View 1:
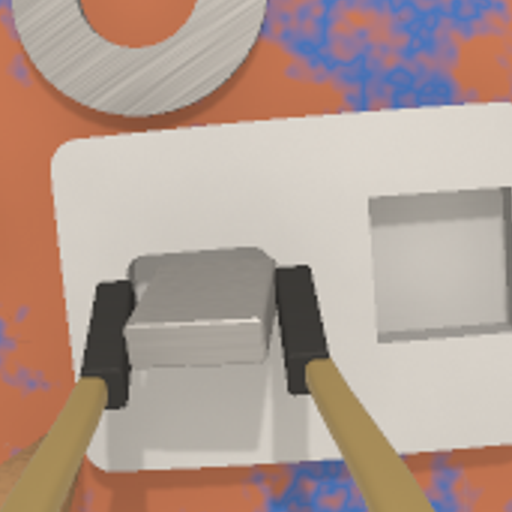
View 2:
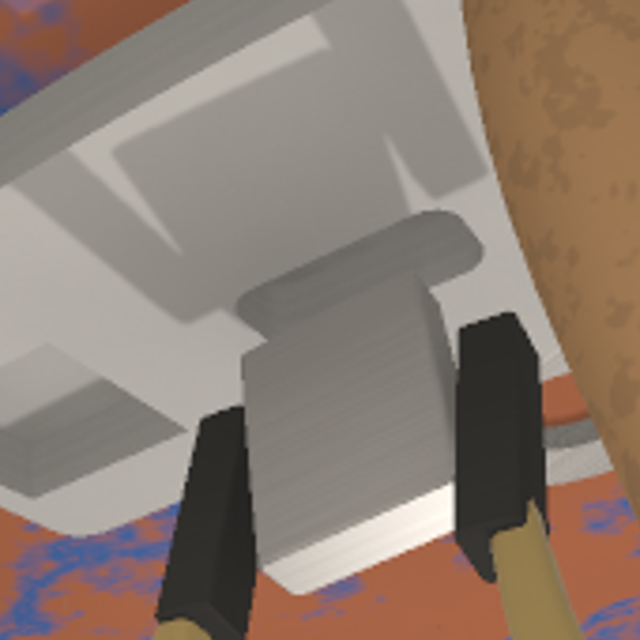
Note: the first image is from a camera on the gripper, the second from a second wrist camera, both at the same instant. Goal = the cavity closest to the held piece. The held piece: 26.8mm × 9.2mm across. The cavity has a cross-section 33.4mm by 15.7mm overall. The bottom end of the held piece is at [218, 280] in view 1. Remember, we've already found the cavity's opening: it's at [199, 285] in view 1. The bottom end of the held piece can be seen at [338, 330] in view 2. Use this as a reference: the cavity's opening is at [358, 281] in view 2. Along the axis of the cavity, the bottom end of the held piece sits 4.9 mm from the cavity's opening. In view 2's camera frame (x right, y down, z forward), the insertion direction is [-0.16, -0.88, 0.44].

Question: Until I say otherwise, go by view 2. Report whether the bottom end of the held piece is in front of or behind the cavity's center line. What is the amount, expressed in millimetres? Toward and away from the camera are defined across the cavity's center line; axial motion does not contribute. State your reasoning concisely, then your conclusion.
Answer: Leading end at [338, 330], cavity at [358, 281]
Gap along the axis ≈ 4.9 mm
Pushed straight in, it lands at [333, 300]
Its miss has a component of 14.4 px away from the viewer
Scale that way ≈ 4.34 px/mm
Offset = 14.4 / 4.34 = 3.3 mm
Answer: Behind, 3.3 mm

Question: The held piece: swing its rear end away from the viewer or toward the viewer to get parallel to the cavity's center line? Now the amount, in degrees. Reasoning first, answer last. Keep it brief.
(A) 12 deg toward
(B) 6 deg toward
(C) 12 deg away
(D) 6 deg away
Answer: Leading end at [338, 330]
30 mm back along its center line: [368, 511]
If it were straight, that would be at [375, 536]
The difference has a component of 20.8 px toward the viewer
At about 3.45 px/mm, that's 20.8 / 3.45 = 6.0 mm
Its rear end leans asin(6.0 / 30) = 12° that way, so its leading end points away from the viewer
Answer: C

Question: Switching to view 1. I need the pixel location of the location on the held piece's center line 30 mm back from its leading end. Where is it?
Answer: [197, 335]

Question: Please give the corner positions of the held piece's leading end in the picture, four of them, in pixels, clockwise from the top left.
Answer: [159, 266], [274, 259], [277, 293], [164, 300]

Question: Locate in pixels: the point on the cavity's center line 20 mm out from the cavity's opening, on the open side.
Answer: [190, 301]

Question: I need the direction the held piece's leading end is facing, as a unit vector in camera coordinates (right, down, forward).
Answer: [0.17, -0.35, 0.92]

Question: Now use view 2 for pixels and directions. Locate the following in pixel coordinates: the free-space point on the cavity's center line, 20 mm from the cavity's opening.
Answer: [383, 410]

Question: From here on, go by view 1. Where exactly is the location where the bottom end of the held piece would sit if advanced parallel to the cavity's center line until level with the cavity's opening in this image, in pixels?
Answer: [220, 276]

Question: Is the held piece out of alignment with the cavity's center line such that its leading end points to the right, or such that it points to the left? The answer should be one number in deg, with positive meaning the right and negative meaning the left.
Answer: 3

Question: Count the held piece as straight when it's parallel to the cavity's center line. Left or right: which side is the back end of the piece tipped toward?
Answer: Left
